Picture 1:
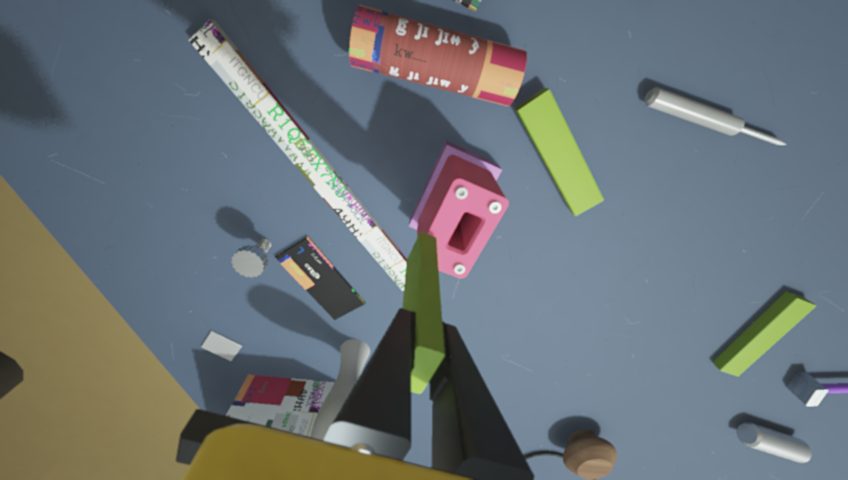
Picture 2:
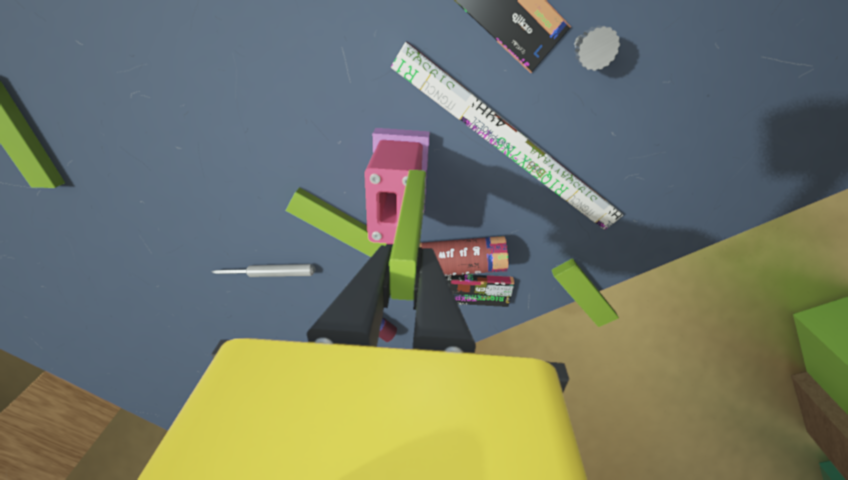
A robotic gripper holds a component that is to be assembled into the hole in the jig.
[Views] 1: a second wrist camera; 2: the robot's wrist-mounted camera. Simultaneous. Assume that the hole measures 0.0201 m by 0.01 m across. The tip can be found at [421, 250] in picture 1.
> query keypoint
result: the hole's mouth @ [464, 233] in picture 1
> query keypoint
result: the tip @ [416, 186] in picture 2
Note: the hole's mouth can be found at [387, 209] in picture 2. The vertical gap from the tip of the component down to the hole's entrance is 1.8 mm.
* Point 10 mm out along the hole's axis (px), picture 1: [466, 242]
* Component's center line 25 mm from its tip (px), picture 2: [413, 210]
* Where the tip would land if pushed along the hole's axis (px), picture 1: [421, 248]
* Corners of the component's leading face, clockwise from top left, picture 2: [408, 169], [426, 170], [424, 203], [408, 202]
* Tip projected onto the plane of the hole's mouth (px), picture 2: [417, 185]
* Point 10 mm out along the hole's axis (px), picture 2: [385, 218]
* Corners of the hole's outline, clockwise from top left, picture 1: [464, 211], [483, 219], [464, 253], [446, 246]
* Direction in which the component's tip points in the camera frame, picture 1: [0.00, -0.46, 0.89]
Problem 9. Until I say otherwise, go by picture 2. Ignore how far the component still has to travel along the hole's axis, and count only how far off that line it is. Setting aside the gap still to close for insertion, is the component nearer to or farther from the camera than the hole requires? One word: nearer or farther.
nearer
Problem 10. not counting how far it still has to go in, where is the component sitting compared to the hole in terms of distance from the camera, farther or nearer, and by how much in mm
nearer, 18.8 mm
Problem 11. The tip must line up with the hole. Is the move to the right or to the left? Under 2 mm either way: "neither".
Left
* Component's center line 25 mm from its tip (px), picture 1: [420, 278]
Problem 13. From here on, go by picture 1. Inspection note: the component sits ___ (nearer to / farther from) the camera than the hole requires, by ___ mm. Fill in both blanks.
Farther from, 6.0 mm
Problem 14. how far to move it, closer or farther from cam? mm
closer, 6.0 mm
